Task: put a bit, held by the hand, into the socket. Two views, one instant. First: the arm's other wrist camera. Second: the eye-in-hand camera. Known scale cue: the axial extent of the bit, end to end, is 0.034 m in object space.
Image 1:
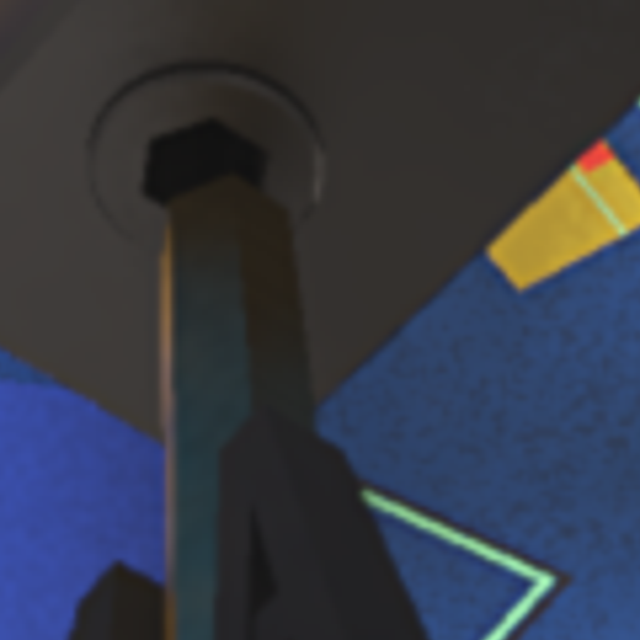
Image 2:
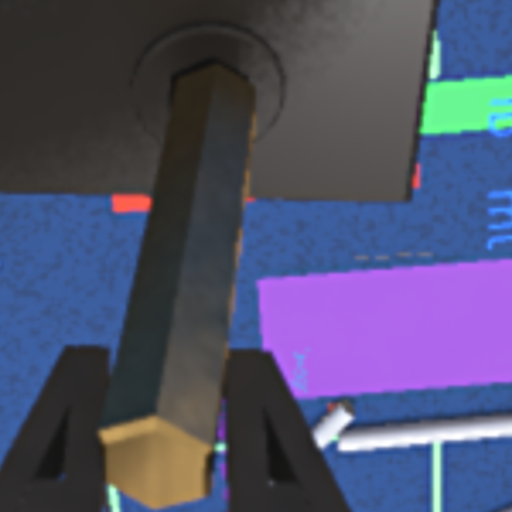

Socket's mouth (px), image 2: (208, 95)
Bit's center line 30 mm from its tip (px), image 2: (164, 407)
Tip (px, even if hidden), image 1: (225, 231)
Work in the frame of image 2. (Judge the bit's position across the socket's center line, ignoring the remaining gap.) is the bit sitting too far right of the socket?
yes
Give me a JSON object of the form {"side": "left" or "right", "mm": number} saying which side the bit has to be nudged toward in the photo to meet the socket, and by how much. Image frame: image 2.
{"side": "left", "mm": 0.7}
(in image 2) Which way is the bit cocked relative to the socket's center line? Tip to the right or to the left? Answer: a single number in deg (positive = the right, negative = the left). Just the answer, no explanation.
+10
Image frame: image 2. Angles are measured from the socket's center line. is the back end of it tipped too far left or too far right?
left
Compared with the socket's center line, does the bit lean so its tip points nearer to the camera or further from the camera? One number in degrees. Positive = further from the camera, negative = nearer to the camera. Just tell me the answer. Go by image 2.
-2
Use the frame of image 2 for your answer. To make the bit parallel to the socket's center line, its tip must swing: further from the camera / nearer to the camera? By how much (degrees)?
Further, 2 deg
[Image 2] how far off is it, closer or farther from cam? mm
closer, 1.9 mm
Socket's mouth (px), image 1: (204, 173)
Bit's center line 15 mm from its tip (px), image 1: (237, 404)
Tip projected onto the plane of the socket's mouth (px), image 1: (226, 195)
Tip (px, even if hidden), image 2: (216, 97)
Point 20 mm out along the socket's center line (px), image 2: (222, 261)
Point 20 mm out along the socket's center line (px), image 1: (193, 455)
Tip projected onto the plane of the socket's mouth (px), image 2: (214, 76)
